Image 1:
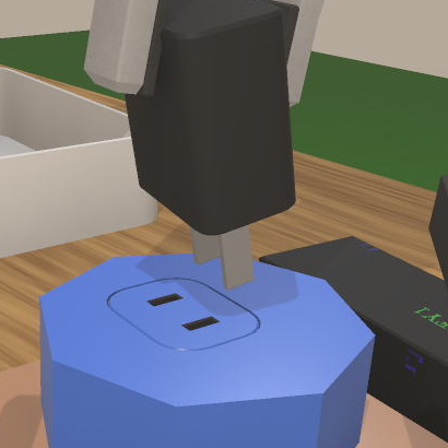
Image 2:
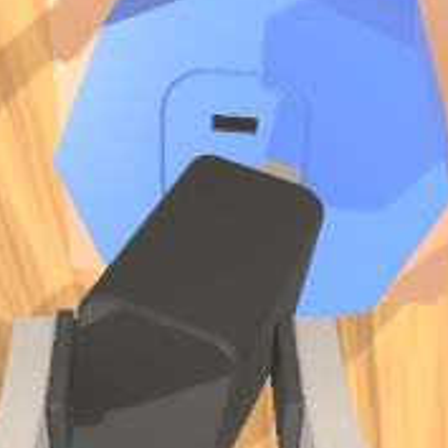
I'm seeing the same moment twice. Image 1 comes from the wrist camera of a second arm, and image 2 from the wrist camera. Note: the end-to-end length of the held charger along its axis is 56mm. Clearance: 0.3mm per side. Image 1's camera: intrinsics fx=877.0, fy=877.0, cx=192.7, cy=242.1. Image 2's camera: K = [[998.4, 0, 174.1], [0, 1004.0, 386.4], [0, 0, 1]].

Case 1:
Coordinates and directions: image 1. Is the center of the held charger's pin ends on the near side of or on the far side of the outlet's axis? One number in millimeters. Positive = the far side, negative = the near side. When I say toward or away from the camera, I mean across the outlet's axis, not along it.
3.4
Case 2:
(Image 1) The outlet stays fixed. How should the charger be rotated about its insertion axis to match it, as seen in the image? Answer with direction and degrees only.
counterclockwise 9 degrees
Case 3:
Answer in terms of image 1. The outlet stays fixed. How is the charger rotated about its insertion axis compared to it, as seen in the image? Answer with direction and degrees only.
clockwise 9 degrees
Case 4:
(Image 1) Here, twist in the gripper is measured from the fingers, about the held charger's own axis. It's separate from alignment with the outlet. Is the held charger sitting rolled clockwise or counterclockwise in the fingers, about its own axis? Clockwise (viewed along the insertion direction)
clockwise
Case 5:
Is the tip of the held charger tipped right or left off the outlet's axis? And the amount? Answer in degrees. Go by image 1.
right, 10 degrees
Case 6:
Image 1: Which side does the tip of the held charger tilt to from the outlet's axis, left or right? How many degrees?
right, 10 degrees
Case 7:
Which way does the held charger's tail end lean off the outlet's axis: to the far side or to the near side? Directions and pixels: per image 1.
near side
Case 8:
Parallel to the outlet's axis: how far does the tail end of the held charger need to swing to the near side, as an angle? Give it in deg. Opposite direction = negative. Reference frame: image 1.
-7
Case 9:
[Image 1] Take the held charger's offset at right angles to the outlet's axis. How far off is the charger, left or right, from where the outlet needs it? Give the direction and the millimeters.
8.1 mm right
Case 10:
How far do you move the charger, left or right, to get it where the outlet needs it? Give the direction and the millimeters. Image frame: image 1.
8.1 mm left
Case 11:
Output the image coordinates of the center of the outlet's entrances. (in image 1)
(182, 311)
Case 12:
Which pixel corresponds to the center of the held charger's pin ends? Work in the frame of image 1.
(223, 272)
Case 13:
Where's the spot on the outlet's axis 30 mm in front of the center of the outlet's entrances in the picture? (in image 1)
(190, 174)
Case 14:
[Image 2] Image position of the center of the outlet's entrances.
(232, 158)
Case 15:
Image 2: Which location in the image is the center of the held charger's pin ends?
(276, 200)
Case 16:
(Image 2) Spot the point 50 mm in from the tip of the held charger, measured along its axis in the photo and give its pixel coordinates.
(160, 385)
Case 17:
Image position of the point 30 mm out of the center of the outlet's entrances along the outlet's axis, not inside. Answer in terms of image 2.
(206, 257)
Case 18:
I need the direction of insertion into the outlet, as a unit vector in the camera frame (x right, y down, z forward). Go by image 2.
[0.17, -0.66, 0.73]
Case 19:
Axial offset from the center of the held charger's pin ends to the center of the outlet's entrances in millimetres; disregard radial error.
8.0 mm
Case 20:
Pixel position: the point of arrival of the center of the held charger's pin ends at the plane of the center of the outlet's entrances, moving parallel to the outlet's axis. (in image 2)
(280, 175)
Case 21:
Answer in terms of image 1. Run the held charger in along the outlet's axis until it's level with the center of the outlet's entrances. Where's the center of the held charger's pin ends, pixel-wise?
(221, 306)
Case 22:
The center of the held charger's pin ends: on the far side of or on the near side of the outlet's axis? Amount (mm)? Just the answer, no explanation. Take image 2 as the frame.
far side, 1.2 mm
